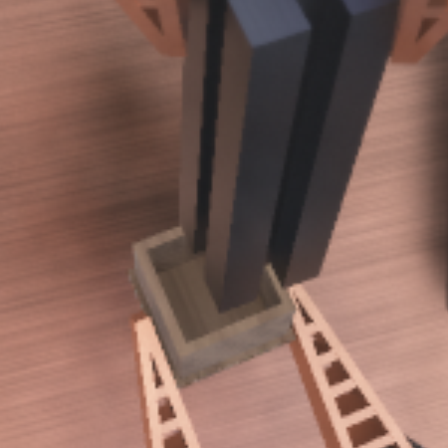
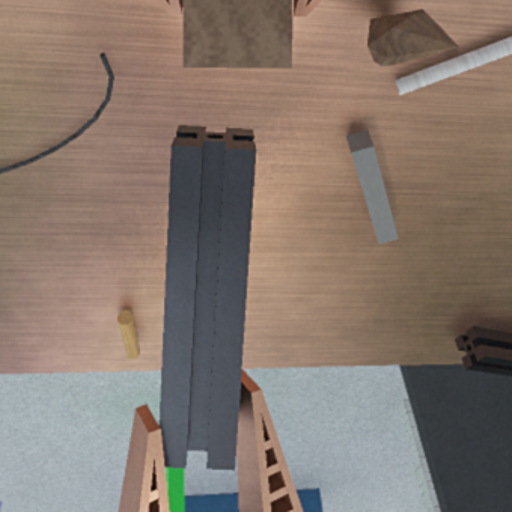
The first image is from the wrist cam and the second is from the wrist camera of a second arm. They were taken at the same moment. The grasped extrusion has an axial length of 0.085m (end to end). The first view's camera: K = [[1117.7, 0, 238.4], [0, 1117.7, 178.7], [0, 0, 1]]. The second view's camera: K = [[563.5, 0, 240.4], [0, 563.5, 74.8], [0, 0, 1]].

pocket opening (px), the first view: [214, 276]
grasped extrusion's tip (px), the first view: [248, 248]
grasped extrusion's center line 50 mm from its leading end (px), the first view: [271, 110]
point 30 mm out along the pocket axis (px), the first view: [219, 227]
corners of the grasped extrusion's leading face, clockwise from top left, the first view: [178, 221], [275, 186], [319, 276], [219, 314]
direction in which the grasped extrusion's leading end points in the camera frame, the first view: [-0.06, 0.46, 0.88]
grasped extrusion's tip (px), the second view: [215, 136]
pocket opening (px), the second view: [237, 66]
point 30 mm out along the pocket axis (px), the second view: [236, 182]
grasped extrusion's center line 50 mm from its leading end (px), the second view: [204, 319]
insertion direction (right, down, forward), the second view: [0.01, -1.00, -0.06]
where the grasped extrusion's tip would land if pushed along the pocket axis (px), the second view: [215, 66]
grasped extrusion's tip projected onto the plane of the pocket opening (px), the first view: [242, 275]

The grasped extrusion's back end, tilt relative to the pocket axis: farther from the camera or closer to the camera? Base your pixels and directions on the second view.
farther

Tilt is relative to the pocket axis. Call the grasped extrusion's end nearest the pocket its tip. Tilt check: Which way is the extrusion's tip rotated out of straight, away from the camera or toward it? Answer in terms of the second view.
The tip is rotated 5.5° toward the camera.

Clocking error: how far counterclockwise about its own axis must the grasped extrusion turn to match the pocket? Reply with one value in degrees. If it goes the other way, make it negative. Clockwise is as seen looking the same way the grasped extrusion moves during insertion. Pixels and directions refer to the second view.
0.9

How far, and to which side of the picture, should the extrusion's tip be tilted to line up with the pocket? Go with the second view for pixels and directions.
2.7° to the left

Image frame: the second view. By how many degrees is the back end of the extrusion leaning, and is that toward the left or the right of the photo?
2.7°, toward the left.

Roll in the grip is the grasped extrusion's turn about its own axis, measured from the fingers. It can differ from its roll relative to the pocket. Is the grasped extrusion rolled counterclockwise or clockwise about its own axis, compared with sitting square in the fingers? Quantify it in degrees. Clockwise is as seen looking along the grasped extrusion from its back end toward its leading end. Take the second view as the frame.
counterclockwise, 26.3°

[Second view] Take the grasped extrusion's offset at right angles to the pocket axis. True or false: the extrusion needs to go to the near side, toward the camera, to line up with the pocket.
False

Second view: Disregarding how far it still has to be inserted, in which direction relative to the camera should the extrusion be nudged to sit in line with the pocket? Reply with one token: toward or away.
away
